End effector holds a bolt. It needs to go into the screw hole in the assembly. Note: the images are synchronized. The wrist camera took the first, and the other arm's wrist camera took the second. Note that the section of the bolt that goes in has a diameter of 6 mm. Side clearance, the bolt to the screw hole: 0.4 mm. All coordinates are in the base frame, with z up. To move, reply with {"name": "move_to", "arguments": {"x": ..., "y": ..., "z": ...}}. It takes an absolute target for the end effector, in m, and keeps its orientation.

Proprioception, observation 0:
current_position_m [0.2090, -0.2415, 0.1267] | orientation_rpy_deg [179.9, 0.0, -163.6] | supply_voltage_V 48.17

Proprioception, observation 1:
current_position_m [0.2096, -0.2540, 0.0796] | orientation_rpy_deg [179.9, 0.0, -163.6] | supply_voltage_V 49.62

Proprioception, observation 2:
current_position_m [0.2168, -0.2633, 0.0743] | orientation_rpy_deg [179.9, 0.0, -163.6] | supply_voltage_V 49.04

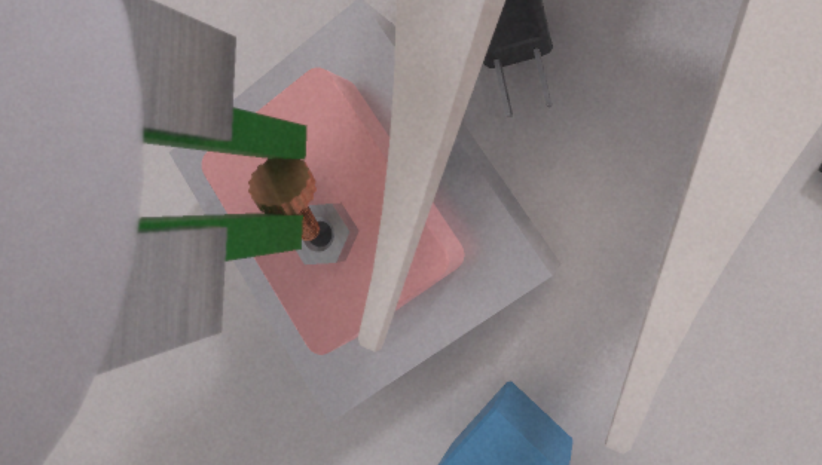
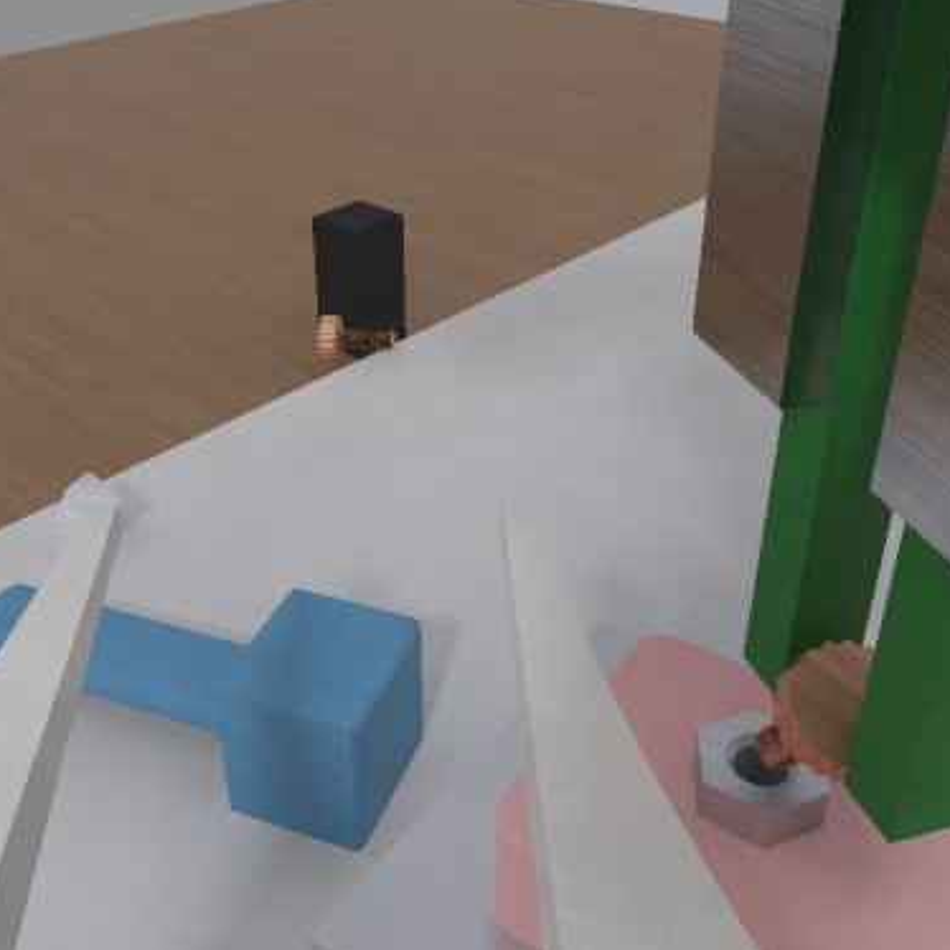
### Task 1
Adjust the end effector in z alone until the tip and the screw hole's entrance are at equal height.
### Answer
{"name": "move_to", "arguments": {"x": 0.2168, "y": -0.2633, "z": 0.0716}}
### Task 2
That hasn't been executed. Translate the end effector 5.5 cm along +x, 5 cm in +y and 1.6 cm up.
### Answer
{"name": "move_to", "arguments": {"x": 0.2718, "y": -0.2133, "z": 0.0903}}
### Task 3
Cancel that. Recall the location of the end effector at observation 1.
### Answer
[0.2096, -0.2540, 0.0796]
